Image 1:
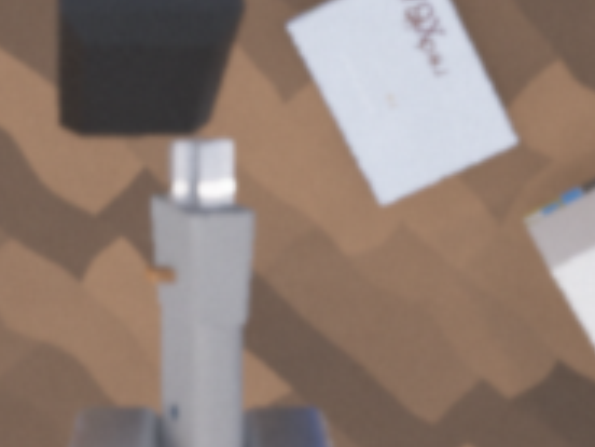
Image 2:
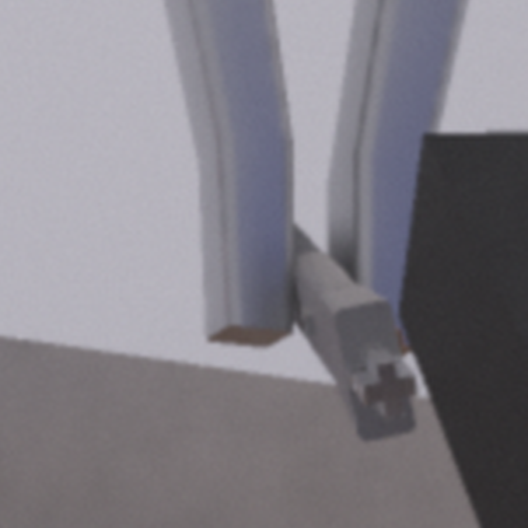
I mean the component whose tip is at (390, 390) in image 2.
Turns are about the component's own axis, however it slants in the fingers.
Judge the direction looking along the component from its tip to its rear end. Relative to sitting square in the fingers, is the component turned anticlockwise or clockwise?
Anticlockwise
